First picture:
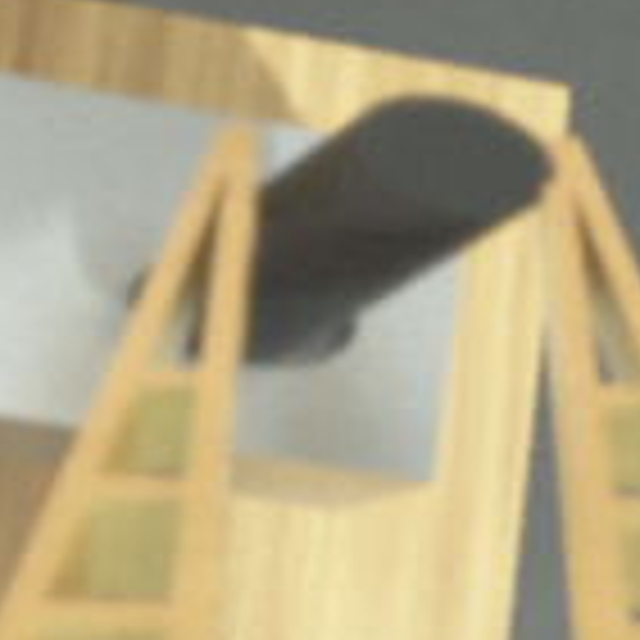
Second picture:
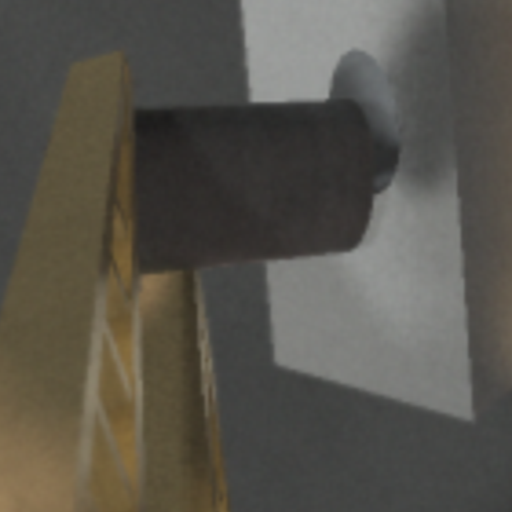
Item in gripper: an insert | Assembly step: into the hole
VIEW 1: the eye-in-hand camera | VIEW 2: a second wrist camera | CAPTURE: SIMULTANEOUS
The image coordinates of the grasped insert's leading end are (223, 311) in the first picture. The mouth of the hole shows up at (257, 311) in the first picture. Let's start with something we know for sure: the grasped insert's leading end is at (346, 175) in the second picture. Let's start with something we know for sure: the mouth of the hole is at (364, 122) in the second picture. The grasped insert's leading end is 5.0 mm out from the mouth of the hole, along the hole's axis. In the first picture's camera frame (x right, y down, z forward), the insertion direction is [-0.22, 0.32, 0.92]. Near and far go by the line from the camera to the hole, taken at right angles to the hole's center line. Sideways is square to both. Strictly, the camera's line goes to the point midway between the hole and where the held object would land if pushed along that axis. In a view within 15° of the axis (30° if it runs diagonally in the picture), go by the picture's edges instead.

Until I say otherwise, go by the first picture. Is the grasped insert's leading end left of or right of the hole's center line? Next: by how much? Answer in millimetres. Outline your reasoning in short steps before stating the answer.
Leading end at (223, 311), hole at (257, 311)
Gap along the axis ≈ 5.0 mm
Pushed straight in, it lands at (211, 320)
Its miss has a component of 46.1 px left
Scale that way ≈ 14.48 px/mm
Offset = 46.1 / 14.48 = 3.2 mm
Answer: Left, 3.2 mm
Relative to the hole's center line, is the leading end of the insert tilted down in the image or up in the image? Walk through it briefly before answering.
Leading end at (223, 311)
30 mm back along its center line: (449, 159)
If it were straight, that would be at (310, 243)
The difference has a component of 93.9 px up in the image
At about 17.47 px/mm, that's 93.9 / 17.47 = 5.4 mm
Its back end leans asin(5.4 / 30) = 10° that way, so its leading end points down in the image
Answer: Down
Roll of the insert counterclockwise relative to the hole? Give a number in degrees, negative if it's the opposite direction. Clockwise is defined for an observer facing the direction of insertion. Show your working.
Across its leading end, its midline runs from (222, 364) to (223, 258)
Matched to the hole, that would run from (218, 363) to (228, 259)
So it's rolled about 5° counterclockwise
Answer: 5
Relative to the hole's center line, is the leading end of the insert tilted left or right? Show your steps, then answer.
Leading end at (223, 311)
30 mm back along its center line: (449, 159)
If it were straight, that would be at (310, 243)
The difference has a component of 145.7 px right
At about 17.07 px/mm, that's 145.7 / 17.07 = 8.5 mm
Its back end leans asin(8.5 / 30) = 16° that way, so its leading end points left
Answer: Left
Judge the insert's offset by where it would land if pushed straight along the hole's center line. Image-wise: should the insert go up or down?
Up
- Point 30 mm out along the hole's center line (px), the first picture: (347, 245)
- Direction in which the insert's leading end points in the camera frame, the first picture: [-0.49, 0.45, 0.75]
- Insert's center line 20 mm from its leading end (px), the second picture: (172, 189)
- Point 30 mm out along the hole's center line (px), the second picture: (158, 248)
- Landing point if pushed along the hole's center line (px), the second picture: (377, 156)
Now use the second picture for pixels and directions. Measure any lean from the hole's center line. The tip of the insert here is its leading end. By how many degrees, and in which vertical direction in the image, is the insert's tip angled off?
20° down
